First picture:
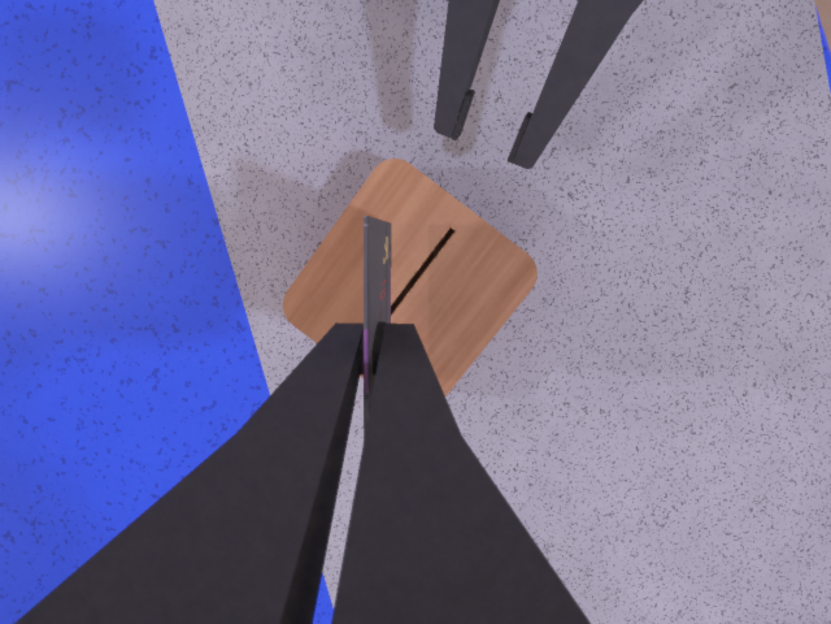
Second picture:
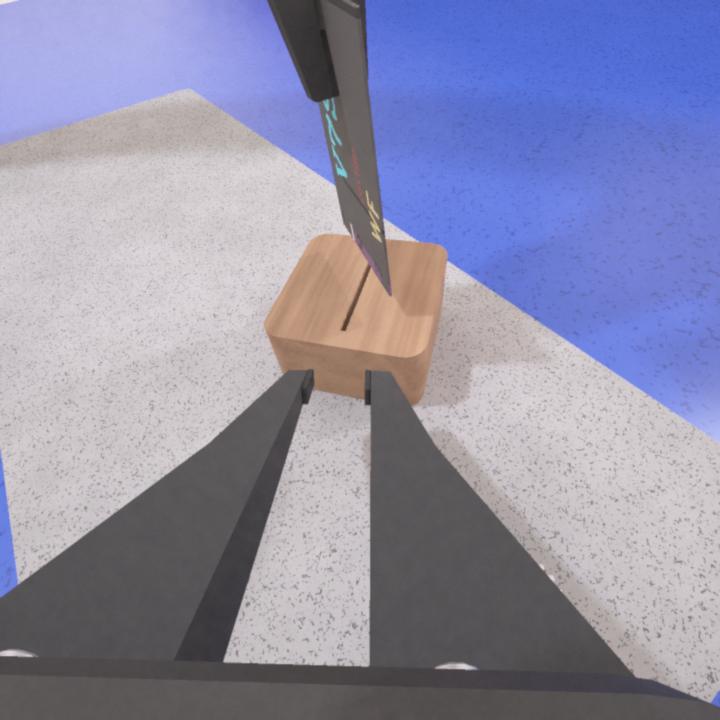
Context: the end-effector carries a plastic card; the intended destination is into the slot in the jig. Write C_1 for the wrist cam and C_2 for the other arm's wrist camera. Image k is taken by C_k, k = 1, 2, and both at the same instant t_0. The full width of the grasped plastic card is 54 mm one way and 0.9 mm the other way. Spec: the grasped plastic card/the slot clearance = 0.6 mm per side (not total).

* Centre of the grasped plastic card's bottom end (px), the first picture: [389, 304]
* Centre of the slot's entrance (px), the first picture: [404, 292]
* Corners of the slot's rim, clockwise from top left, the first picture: [449, 227], [454, 231], [361, 353], [357, 350]
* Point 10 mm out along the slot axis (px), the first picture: [401, 295]
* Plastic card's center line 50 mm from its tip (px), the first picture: [379, 329]
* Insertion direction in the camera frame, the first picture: [0.10, -0.14, 0.99]
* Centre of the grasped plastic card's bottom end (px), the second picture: [365, 256]
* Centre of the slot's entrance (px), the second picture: [361, 284]
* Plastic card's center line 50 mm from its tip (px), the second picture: [344, 134]
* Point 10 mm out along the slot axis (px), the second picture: [359, 266]
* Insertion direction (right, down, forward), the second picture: [0.08, 0.61, 0.78]
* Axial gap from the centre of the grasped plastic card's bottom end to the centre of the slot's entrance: 11.7 mm
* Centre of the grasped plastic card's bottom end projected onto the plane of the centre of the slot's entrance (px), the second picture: [367, 278]
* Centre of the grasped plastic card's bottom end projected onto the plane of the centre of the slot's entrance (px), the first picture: [393, 300]

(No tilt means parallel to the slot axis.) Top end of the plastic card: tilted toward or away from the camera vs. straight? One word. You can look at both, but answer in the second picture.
toward

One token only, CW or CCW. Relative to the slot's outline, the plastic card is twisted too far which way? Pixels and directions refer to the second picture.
CCW

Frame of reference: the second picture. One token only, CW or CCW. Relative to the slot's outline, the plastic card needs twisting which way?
CW

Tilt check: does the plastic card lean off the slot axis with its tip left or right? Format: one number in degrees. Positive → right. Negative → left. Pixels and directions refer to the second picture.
3.7

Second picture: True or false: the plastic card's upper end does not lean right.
true

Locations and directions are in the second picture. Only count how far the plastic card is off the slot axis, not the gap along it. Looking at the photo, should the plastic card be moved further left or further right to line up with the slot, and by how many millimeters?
Further left, 2.9 mm

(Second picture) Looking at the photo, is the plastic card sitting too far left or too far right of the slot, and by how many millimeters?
Too far right, 2.9 mm

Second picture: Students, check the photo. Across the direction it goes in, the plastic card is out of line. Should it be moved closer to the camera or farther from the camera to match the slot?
Closer

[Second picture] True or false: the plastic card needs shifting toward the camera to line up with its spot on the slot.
True

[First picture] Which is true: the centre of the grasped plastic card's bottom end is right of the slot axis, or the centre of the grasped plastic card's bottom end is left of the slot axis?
Left

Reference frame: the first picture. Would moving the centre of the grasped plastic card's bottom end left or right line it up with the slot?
Right
